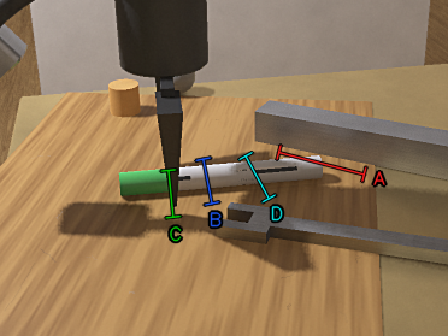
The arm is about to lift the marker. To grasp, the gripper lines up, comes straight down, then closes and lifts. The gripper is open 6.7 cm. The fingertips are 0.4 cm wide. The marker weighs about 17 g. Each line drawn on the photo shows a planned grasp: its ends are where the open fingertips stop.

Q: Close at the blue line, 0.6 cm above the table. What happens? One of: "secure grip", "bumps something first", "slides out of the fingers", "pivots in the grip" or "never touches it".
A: secure grip
